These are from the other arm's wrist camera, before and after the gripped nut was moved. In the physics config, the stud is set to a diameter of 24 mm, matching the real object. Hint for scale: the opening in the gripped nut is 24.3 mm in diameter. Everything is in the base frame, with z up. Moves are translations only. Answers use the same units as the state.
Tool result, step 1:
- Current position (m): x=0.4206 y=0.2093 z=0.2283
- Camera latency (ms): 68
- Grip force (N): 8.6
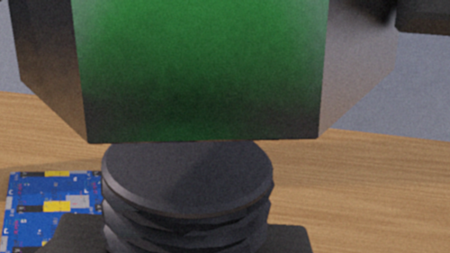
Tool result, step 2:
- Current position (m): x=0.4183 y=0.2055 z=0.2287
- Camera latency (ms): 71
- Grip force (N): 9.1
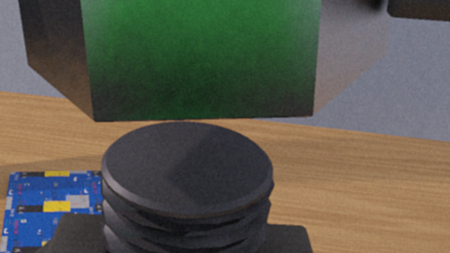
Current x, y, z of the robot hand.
x=0.4183 y=0.2055 z=0.2287

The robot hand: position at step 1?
x=0.4206 y=0.2093 z=0.2283
